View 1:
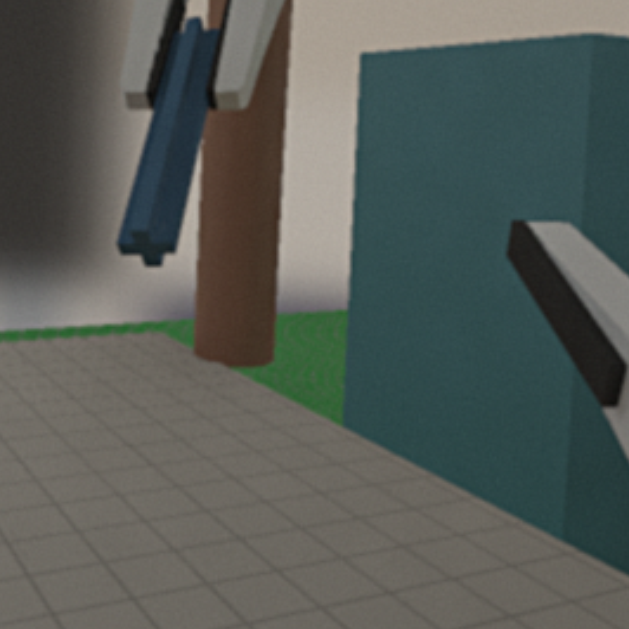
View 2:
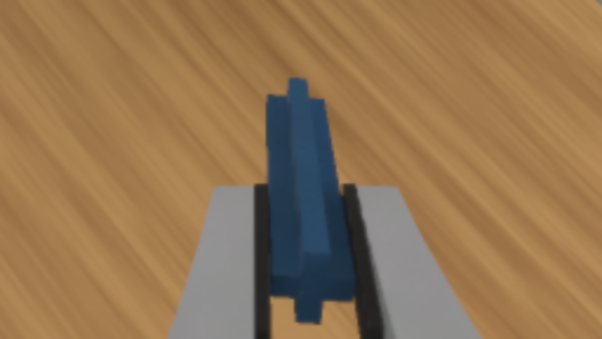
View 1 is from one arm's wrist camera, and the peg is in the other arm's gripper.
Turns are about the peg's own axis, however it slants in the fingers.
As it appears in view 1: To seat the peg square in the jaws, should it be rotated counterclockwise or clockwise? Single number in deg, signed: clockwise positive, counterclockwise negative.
+5

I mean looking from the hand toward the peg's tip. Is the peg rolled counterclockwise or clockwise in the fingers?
Clockwise

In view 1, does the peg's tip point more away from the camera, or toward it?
Toward

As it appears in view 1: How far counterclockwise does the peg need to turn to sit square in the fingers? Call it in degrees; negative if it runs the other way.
-5
